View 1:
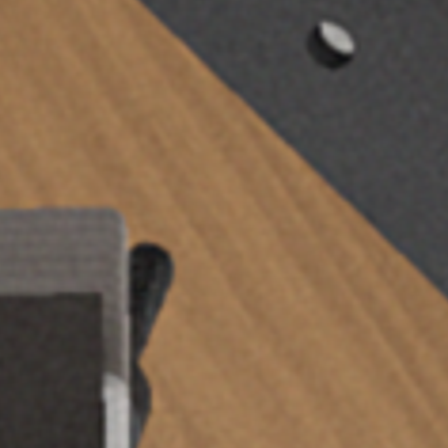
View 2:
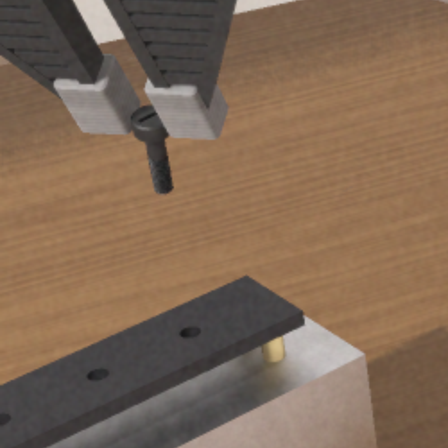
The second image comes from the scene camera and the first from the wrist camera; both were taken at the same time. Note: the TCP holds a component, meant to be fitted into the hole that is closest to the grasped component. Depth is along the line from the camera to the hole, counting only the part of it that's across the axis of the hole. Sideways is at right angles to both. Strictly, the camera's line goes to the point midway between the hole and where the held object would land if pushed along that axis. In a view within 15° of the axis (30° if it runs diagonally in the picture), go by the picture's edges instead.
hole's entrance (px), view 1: [329, 46]
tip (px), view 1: [149, 265]
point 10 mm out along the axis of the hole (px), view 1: [285, 98]
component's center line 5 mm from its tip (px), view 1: [134, 299]
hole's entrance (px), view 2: [190, 332]
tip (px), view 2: [163, 188]
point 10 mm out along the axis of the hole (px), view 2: [183, 293]
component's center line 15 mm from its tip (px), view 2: [154, 136]
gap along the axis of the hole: 36.1 mm
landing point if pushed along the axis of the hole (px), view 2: [189, 333]
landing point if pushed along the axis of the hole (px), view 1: [334, 48]
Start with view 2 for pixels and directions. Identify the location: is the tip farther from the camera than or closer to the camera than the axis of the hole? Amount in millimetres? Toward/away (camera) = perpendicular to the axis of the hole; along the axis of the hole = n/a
0.4 mm closer
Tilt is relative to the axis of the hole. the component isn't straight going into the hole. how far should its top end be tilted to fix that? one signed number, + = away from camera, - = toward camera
+16°
